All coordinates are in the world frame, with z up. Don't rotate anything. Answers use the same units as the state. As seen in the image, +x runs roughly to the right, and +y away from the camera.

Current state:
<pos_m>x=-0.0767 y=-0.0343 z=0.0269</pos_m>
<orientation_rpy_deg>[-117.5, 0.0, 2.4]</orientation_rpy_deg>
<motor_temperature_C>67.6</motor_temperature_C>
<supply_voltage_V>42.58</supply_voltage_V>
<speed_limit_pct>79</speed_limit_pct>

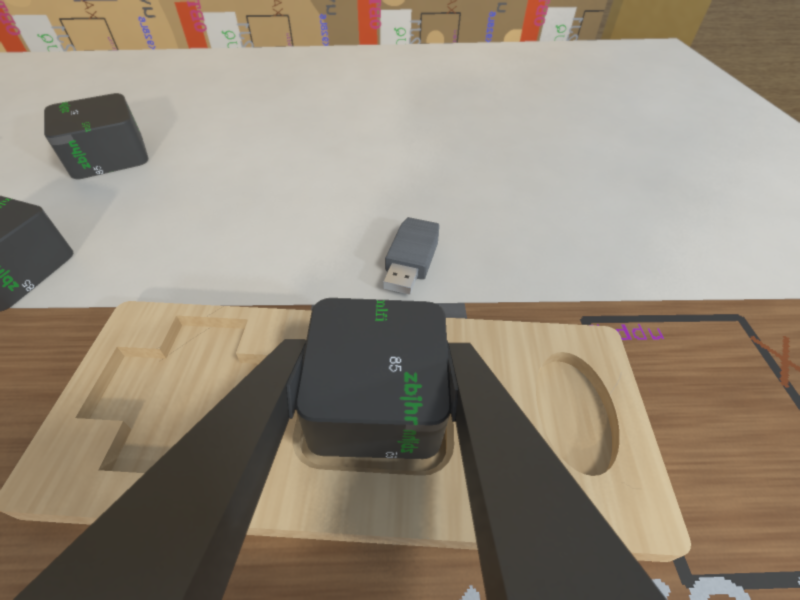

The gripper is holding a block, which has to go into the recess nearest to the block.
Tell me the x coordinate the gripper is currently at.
-0.0767
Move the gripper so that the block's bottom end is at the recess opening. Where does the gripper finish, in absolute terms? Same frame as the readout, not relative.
x=-0.0766 y=-0.0321 z=0.0227
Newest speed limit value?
79%
